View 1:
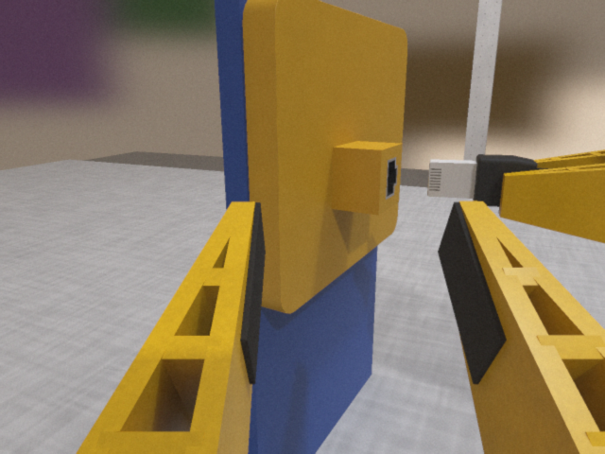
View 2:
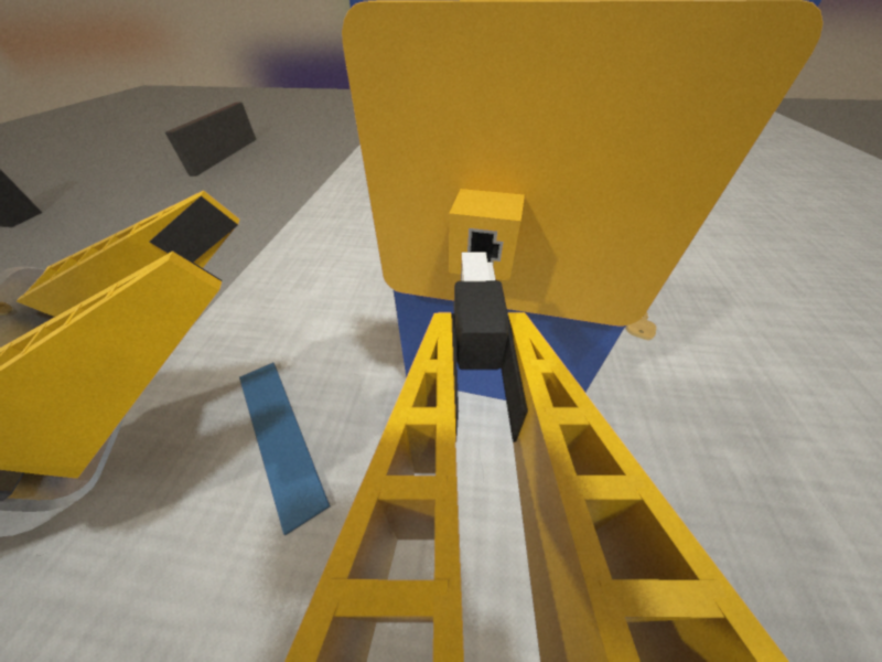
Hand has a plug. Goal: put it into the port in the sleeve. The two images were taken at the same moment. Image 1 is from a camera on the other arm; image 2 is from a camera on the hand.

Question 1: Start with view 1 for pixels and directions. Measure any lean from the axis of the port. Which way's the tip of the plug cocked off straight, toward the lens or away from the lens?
Toward
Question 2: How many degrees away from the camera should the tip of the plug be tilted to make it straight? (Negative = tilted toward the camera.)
13°
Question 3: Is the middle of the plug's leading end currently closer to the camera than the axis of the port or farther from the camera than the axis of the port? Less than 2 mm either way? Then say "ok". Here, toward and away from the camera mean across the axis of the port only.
ok
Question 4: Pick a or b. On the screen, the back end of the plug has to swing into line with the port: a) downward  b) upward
a
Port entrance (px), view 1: (390, 178)
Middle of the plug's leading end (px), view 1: (428, 177)
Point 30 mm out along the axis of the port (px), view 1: (479, 186)
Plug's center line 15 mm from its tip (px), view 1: (475, 179)
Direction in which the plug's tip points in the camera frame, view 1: [-0.96, -0.07, 0.28]
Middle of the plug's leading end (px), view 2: (472, 269)
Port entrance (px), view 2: (481, 249)
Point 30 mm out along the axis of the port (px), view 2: (464, 310)
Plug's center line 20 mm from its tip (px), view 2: (477, 315)
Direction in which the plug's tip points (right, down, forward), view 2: [0.00, -0.73, 0.69]
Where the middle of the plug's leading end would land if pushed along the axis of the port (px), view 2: (479, 244)
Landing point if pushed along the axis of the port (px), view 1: (390, 174)
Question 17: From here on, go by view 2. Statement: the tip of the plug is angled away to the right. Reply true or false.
false
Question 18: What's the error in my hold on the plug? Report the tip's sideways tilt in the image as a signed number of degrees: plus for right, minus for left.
-13°
